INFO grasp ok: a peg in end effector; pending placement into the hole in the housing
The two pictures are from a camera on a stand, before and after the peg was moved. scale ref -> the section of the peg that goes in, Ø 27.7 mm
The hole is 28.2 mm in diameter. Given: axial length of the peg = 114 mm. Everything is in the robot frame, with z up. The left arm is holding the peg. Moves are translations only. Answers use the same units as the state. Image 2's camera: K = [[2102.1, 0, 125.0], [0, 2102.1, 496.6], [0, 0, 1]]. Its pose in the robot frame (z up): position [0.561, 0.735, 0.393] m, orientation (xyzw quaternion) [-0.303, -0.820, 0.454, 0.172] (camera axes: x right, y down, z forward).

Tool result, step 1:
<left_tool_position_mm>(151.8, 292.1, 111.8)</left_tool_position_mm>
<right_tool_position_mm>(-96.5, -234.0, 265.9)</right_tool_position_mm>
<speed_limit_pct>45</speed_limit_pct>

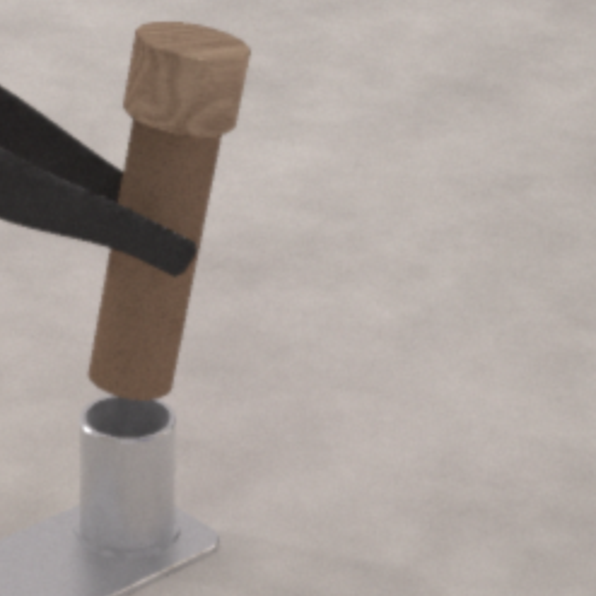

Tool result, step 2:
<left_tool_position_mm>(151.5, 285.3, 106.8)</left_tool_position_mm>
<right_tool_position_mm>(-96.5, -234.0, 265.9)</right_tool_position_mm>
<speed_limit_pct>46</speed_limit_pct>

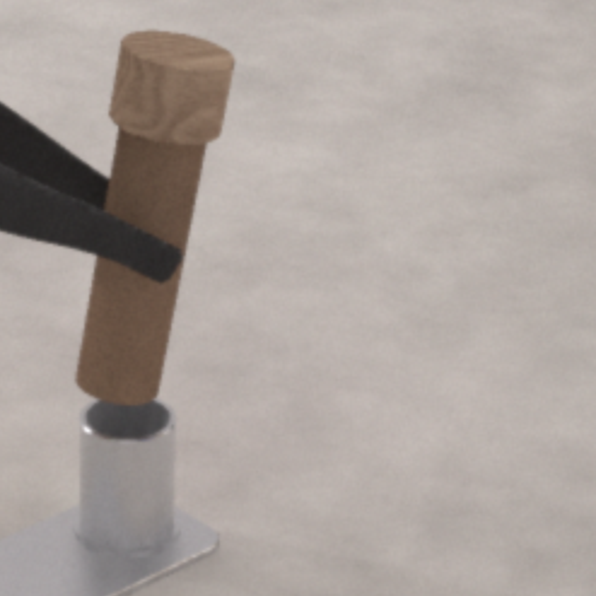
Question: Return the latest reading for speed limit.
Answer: 46%
